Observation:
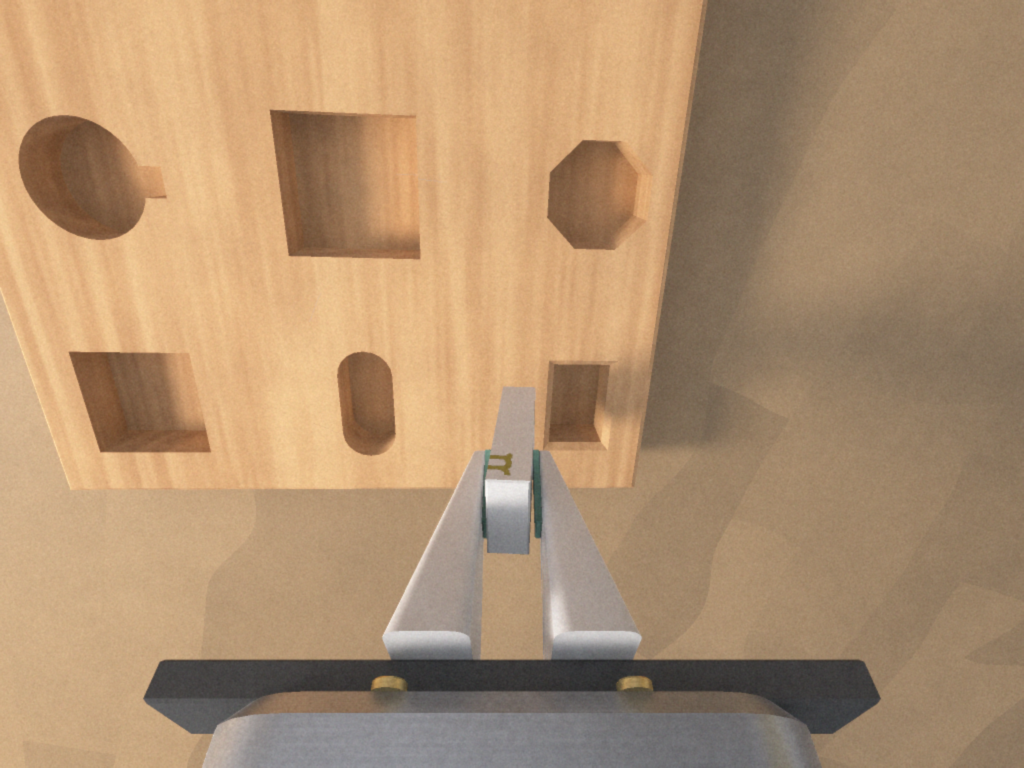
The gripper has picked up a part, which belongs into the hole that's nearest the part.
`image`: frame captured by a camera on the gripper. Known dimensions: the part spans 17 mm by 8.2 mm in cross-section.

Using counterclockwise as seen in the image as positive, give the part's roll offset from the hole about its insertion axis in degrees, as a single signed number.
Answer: 2

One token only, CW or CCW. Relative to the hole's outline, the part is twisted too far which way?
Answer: CCW

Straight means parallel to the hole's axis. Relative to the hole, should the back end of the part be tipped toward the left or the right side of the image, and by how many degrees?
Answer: Toward the right side, 7 degrees

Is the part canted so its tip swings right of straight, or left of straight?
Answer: Right

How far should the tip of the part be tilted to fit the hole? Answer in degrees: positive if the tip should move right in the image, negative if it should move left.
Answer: -7°

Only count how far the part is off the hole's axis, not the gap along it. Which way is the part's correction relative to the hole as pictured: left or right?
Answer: Right

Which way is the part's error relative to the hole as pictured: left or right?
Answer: Left

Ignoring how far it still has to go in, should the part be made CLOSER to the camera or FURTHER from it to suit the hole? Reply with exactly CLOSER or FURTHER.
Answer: FURTHER

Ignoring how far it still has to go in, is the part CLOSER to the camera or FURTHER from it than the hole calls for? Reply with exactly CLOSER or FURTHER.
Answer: CLOSER

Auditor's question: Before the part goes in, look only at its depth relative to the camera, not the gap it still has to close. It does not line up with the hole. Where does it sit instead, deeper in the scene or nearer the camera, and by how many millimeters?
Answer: Nearer the camera, 6.4 mm
